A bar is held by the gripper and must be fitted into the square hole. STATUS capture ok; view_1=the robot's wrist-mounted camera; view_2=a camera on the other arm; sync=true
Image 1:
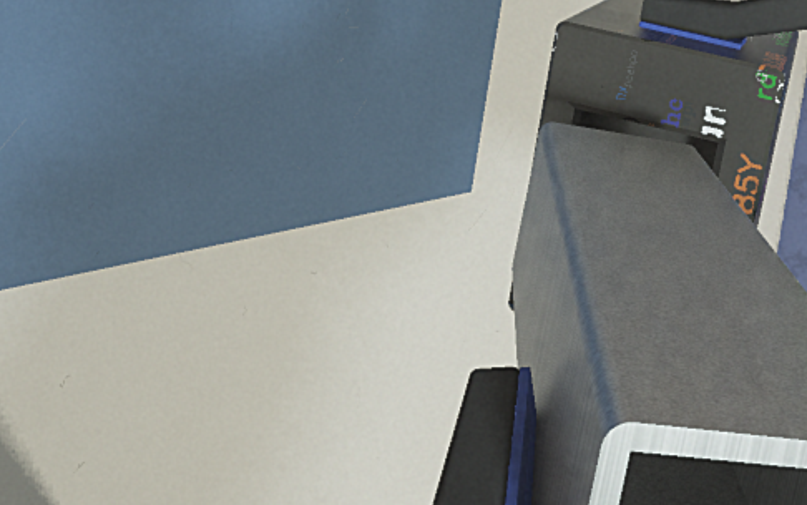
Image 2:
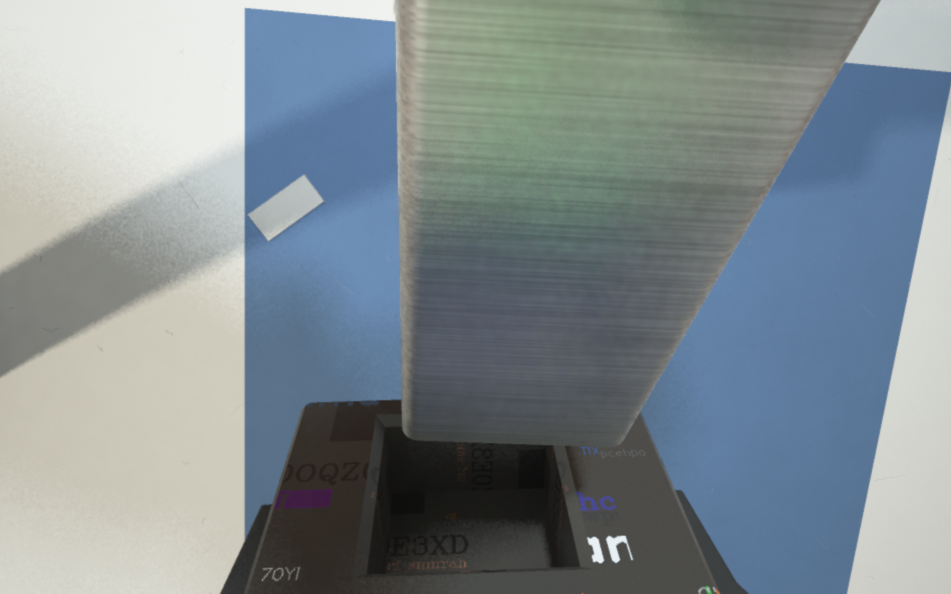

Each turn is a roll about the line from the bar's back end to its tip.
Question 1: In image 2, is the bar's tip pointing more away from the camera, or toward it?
away

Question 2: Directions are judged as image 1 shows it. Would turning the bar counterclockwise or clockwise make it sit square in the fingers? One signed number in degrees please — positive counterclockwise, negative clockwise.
15

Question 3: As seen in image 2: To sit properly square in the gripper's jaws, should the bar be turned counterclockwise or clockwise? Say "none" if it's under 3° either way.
counterclockwise

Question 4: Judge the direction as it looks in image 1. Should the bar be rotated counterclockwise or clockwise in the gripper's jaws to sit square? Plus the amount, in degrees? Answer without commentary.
counterclockwise, 15°

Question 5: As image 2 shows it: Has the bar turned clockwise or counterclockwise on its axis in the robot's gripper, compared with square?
clockwise
